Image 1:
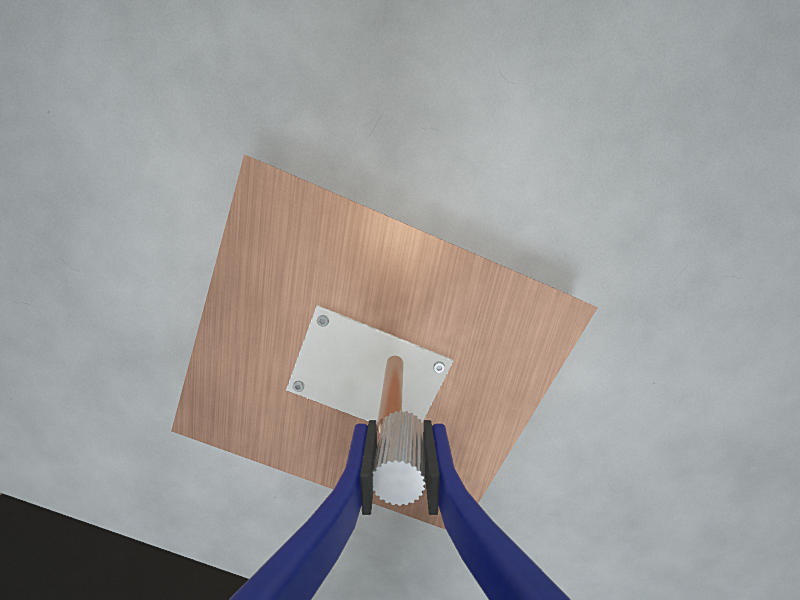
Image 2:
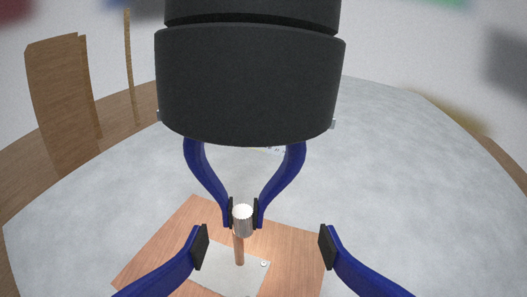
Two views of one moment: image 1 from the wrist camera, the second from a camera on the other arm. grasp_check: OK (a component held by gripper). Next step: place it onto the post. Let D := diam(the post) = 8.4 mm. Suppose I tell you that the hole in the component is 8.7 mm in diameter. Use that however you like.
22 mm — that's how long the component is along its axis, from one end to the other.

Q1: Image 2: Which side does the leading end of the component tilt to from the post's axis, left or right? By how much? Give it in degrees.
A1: 3 degrees right

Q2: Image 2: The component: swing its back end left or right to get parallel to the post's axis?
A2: right
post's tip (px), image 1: [388, 428]
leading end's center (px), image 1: [402, 429]
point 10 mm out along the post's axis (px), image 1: [386, 450]
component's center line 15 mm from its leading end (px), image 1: [399, 464]
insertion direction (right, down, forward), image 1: [0.03, -0.25, 0.97]
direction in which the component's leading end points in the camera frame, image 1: [0.07, -0.24, 0.97]
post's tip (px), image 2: [237, 231]
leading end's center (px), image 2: [243, 230]
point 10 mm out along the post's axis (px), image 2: [237, 222]
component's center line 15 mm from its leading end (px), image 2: [242, 217]
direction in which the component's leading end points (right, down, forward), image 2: [-0.01, 0.87, 0.49]
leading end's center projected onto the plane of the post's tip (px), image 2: [243, 231]
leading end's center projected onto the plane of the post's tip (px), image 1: [402, 428]
